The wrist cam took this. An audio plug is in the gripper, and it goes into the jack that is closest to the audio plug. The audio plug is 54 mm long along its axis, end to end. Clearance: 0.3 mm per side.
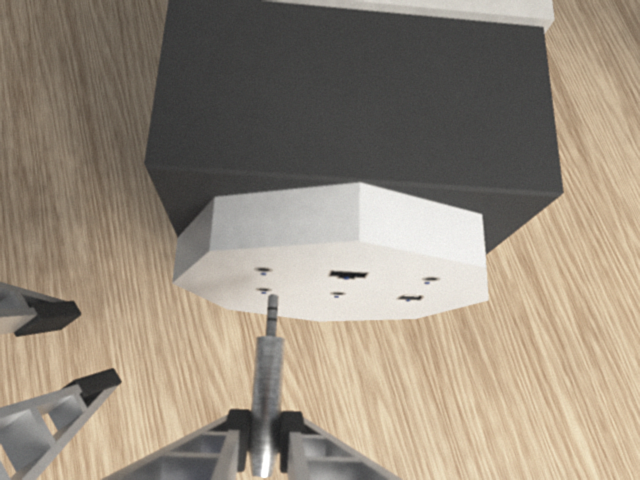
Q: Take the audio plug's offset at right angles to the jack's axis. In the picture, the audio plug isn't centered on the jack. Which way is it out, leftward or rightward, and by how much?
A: Rightward, 3.7 mm
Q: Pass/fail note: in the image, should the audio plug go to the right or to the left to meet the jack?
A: To the left
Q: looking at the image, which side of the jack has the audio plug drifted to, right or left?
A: right
